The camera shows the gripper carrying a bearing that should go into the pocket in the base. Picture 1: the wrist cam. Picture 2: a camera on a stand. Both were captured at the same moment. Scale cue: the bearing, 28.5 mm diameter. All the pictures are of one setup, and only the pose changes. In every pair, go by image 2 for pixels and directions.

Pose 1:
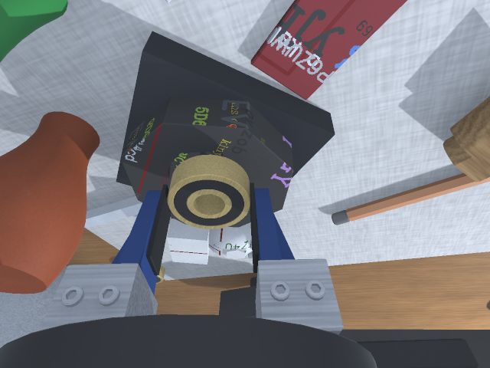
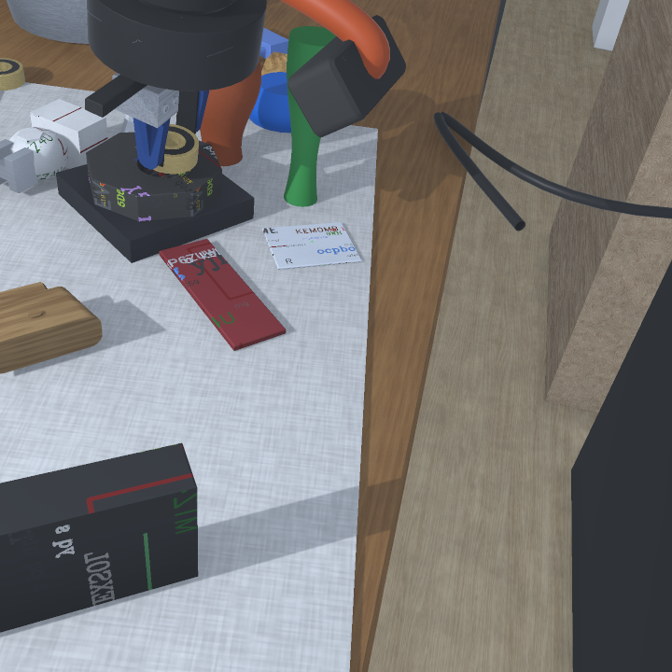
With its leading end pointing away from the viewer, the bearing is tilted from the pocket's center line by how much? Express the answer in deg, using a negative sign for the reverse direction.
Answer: 7
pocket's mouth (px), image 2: (165, 163)
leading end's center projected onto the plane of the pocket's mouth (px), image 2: (169, 168)

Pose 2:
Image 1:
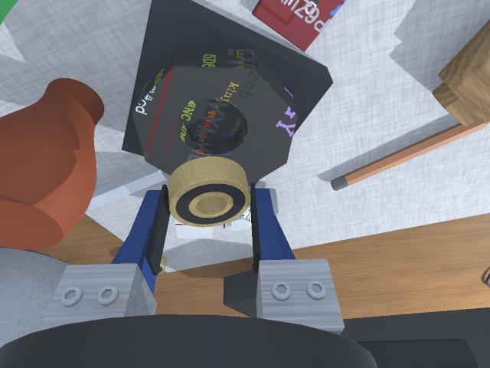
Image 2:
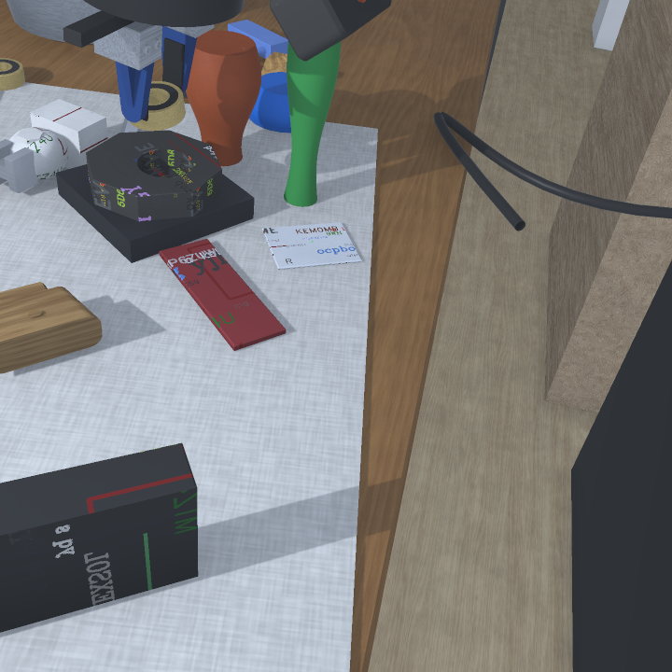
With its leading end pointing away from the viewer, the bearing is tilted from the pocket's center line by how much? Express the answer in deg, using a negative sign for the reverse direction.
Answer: 7
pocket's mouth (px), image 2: (165, 163)
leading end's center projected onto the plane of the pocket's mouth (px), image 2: (158, 159)

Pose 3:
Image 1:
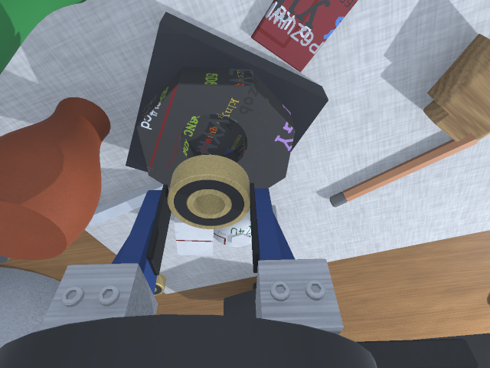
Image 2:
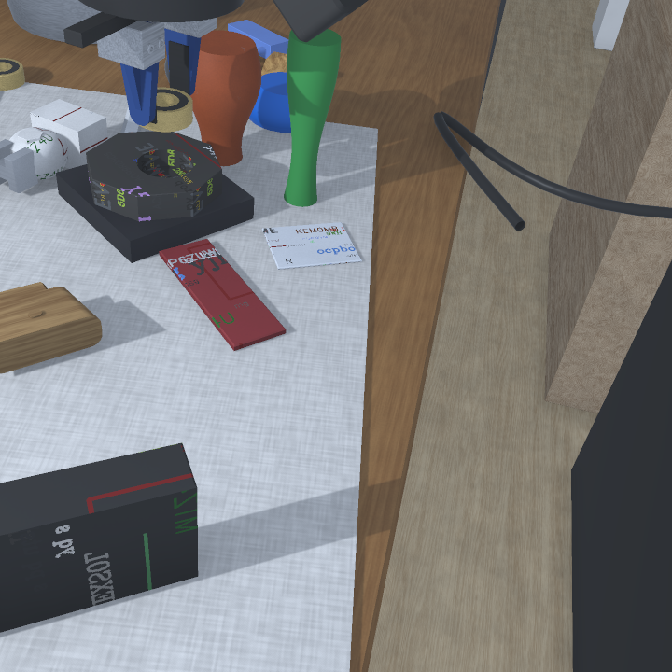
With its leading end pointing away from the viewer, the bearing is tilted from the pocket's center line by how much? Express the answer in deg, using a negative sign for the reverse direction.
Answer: 0
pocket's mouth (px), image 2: (165, 163)
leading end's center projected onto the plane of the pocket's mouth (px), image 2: (165, 163)

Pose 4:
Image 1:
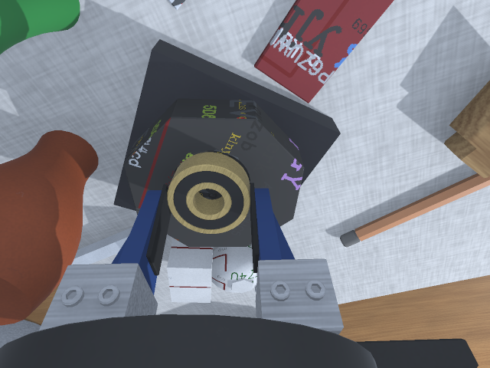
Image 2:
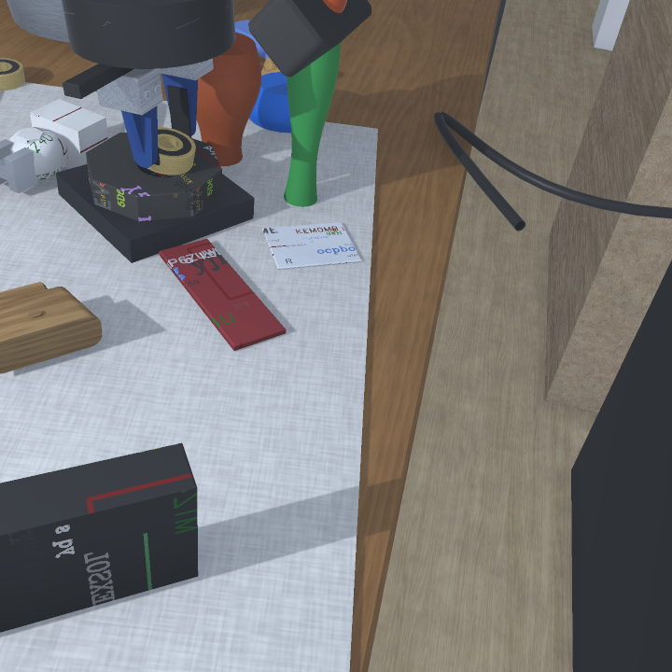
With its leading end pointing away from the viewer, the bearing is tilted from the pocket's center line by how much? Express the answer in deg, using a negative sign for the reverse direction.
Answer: 4
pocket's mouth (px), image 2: (165, 163)
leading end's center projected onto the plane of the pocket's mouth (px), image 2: (165, 163)

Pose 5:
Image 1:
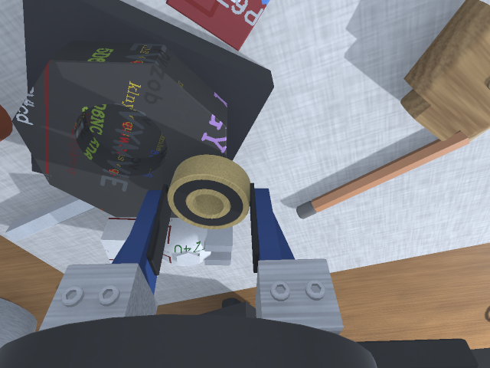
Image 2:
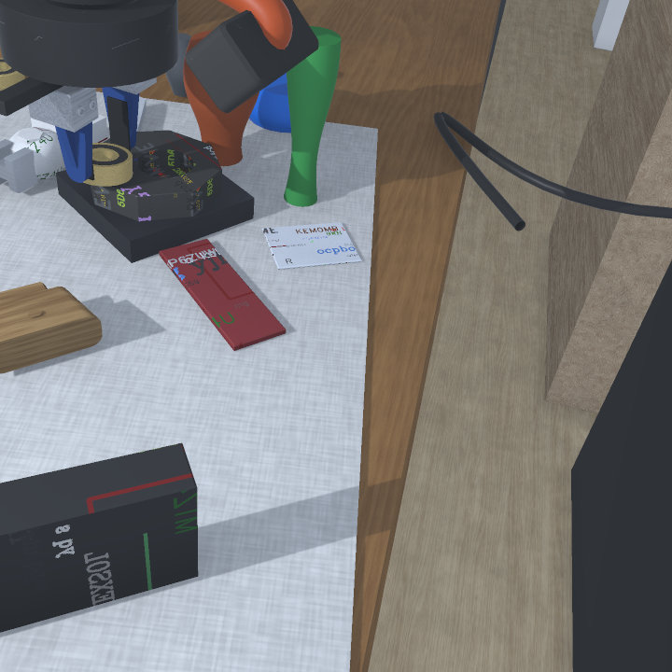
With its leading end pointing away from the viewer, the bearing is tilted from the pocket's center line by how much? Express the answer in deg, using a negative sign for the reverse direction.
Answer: -4
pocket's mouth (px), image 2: (165, 163)
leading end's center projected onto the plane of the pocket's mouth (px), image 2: (103, 176)

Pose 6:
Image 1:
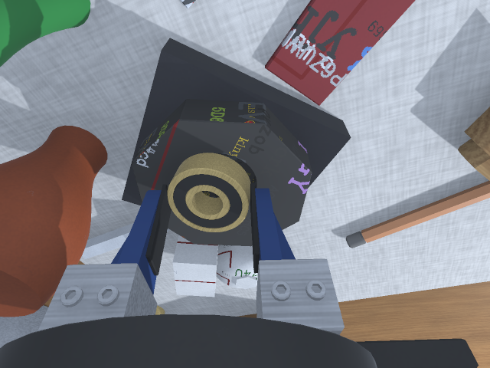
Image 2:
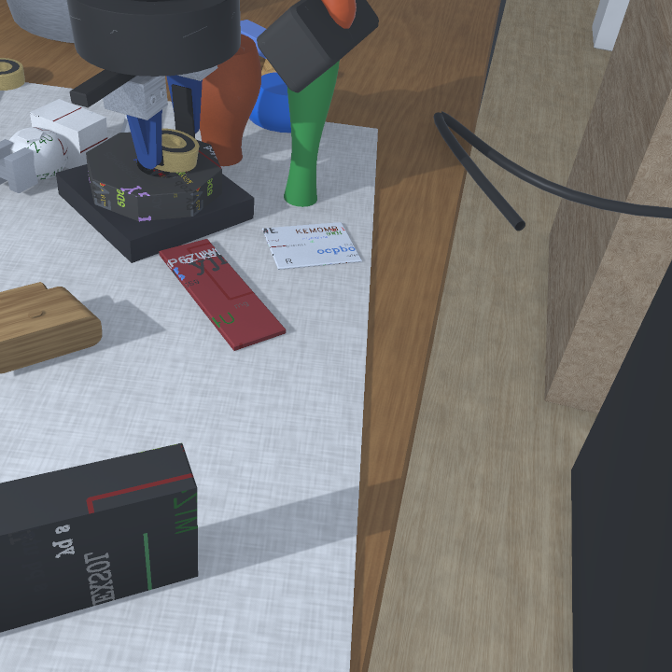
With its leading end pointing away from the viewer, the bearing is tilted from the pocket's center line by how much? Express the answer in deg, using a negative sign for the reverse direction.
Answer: -2
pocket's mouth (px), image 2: (165, 163)
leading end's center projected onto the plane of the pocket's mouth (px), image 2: (169, 162)
